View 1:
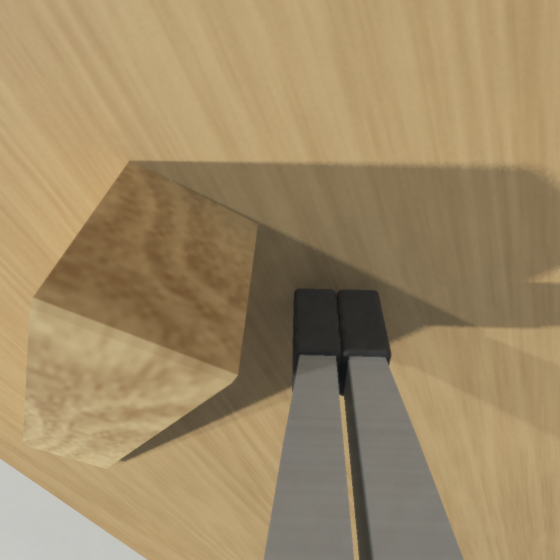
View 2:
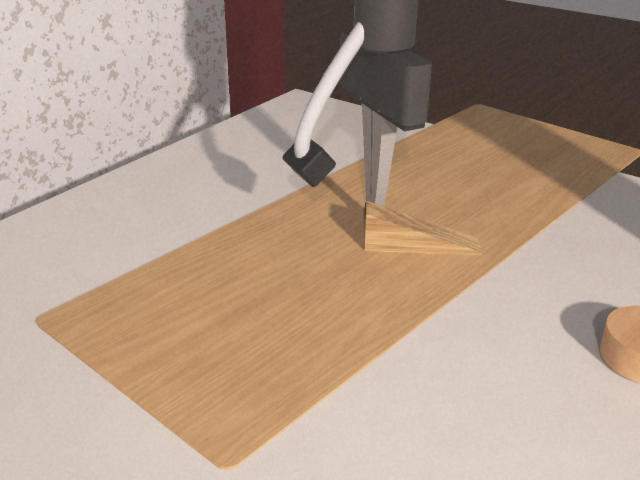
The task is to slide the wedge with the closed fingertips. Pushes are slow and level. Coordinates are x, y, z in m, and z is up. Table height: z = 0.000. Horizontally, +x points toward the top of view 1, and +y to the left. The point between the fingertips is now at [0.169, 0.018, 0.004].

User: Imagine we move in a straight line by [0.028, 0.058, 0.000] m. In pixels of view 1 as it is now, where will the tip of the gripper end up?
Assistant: [36, 197]

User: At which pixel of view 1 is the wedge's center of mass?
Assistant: [117, 359]

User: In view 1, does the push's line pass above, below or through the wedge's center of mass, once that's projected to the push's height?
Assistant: Above it

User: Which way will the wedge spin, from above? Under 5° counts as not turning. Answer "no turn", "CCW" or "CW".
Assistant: CCW
